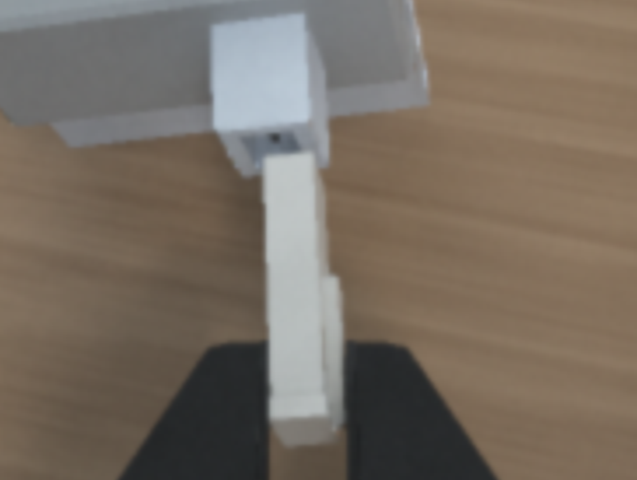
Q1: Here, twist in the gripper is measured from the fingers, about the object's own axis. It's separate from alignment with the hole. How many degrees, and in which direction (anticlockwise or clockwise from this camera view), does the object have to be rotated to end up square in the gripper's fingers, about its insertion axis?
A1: 9°, clockwise
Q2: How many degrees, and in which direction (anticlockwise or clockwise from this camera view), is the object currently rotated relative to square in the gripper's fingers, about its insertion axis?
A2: 9°, anticlockwise
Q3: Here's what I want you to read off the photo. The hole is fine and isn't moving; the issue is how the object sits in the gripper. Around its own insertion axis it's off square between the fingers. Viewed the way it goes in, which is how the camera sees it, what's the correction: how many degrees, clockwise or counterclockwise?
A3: 9 degrees clockwise
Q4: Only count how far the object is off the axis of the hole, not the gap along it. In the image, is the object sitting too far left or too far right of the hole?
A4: Right
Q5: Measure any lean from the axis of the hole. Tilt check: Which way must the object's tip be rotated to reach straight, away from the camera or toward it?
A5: The tip must be rotated 4° toward the camera.
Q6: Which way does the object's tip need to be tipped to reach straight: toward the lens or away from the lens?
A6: Toward the lens, by 4°.
